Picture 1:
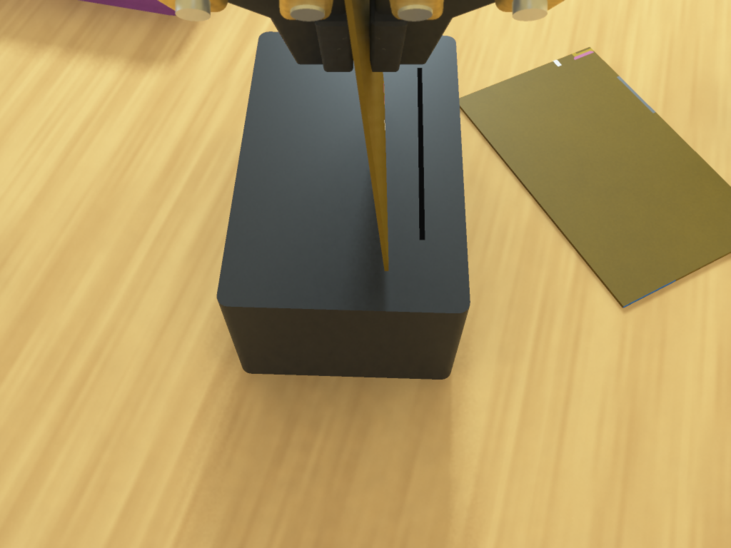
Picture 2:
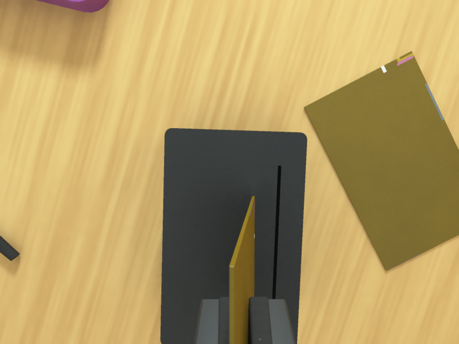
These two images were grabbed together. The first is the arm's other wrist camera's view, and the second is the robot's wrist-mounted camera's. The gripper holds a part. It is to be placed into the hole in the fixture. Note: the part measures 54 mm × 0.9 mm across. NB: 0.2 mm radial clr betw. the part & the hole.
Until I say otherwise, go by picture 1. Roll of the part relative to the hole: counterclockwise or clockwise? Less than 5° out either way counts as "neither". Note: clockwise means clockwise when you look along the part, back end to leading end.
neither
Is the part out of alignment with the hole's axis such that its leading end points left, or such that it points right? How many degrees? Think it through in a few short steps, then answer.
Leading end at (384, 170)
30 mm back along its center line: (372, 70)
If it were straight, that would be at (389, 70)
The difference has a component of 16.4 px left
At about 5.2 px/mm, that's 16.4 / 5.2 = 3.2 mm
Its back end leans asin(3.2 / 30) = 6° that way, so its leading end points right
Final answer: 6° right
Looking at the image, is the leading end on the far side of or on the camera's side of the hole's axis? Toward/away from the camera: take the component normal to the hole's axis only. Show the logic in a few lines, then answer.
Picture 1: leading end at (384, 170), hole at (420, 146)
Picture 2: leading end at (253, 267), hole at (276, 236)
Let g be the gap along the axis, d the offset away from picture 1's camera, and s the offset to the right in picture 1
s ≈ -8.1 mm
In picture 1 it looks -6.2 mm out along the axis: 0.66 g + 0.75 d + 0.03 s = -6.2
In picture 2 it looks 6.7 mm out along the axis: 0.26 g - 0.83 d + 0.5 s = 6.7
Solving: g = 4.2 mm, d = -11.6 mm
Final answer: Camera's side
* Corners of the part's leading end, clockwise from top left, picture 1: (380, 90), (384, 90), (388, 265), (384, 266)
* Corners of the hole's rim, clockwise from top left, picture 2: (277, 168), (281, 168), (275, 302), (271, 302)
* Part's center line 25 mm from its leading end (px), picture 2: (249, 291)
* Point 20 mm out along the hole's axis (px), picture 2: (283, 250)
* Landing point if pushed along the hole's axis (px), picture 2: (252, 264)
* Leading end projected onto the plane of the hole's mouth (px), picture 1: (384, 181)
